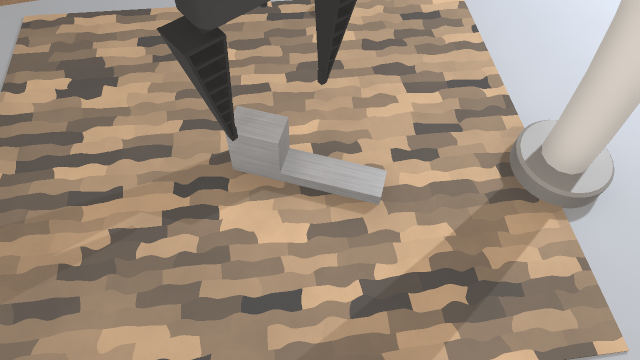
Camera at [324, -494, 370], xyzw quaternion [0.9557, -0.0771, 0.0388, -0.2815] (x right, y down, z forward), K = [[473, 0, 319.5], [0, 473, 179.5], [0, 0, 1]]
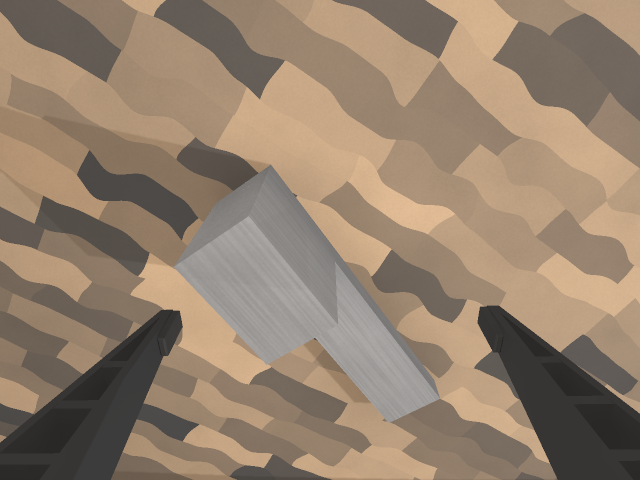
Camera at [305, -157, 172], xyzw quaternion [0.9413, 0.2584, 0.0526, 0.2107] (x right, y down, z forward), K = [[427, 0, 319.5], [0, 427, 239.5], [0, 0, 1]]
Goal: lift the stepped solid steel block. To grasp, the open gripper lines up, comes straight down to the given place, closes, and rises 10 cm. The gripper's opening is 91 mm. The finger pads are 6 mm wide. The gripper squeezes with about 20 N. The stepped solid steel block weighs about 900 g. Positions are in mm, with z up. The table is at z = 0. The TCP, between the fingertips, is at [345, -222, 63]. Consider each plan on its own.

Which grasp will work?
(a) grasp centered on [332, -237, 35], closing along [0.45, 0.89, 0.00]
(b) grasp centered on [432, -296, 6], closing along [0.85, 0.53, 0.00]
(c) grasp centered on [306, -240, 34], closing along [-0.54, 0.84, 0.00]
(a)

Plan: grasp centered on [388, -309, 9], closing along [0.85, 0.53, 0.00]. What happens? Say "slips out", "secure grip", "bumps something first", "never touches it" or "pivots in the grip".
bumps something first

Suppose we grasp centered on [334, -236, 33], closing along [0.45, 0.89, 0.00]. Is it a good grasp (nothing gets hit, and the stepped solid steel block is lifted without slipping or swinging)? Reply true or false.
true

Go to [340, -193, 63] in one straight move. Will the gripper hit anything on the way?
No

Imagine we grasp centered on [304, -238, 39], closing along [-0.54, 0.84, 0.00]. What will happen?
It slips out as the fingers close.

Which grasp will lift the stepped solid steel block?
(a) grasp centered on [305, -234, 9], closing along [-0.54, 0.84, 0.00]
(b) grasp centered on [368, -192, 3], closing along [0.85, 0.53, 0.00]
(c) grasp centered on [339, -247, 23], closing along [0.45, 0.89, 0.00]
(c)

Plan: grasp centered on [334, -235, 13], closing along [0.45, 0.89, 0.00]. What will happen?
It's held firmly, and lifts cleanly.

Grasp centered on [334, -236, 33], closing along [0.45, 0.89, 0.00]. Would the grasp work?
Yes

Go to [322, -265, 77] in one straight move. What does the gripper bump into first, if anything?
Nothing

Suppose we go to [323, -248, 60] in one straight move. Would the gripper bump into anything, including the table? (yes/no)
no
